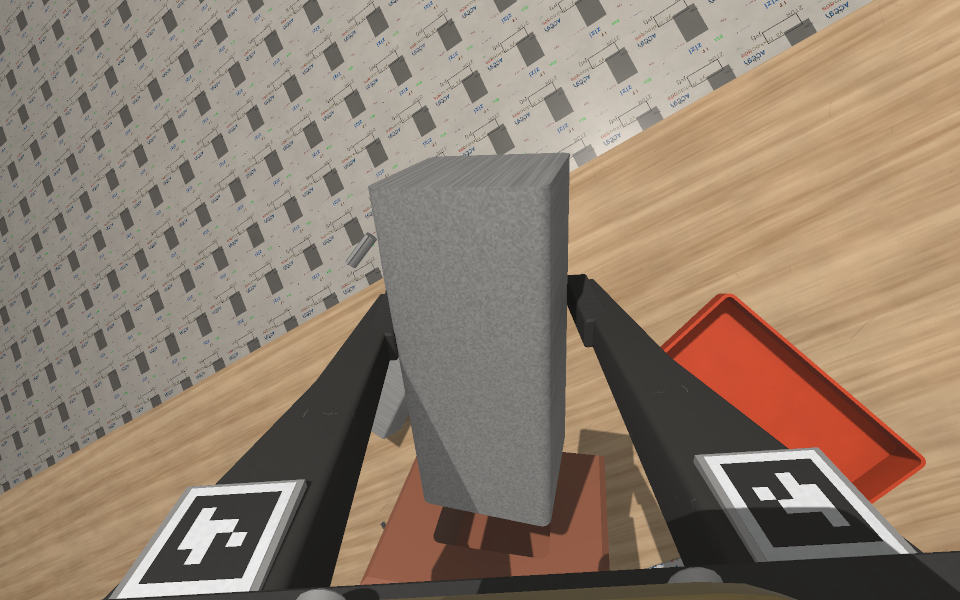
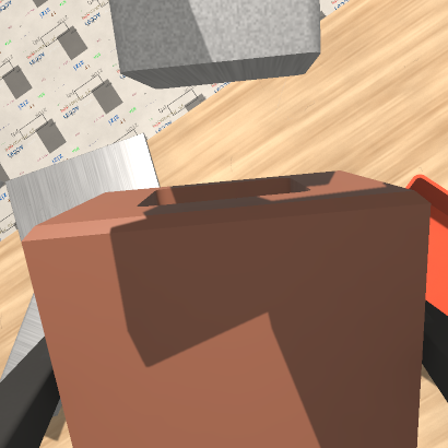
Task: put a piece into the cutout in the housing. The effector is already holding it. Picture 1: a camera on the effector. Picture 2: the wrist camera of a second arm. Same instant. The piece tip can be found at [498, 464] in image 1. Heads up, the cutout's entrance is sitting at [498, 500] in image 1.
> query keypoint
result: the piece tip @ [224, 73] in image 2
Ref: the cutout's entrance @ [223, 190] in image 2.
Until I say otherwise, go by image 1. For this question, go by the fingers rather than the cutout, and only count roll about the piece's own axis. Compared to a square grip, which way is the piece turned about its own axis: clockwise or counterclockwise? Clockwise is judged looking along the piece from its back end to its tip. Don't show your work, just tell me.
Clockwise
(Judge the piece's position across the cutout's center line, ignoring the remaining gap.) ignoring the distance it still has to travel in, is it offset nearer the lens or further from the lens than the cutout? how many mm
nearer the lens, 7 mm
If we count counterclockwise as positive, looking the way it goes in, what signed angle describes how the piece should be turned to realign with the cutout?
4°
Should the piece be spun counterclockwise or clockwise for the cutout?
Counterclockwise
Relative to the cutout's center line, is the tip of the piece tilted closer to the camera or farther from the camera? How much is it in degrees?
0°
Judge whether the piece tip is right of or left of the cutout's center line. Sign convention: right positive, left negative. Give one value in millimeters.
1
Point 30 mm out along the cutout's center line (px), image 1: [493, 438]
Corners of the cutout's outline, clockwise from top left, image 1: [459, 455], [555, 465], [548, 559], [431, 541]
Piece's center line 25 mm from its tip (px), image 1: [494, 402]
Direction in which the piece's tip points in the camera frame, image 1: [0.07, 0.89, 0.44]
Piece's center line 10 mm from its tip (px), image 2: [220, 21]
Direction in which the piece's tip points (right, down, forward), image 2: [0.09, 0.93, 0.37]
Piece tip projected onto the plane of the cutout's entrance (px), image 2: [235, 191]
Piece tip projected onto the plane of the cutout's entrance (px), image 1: [502, 517]
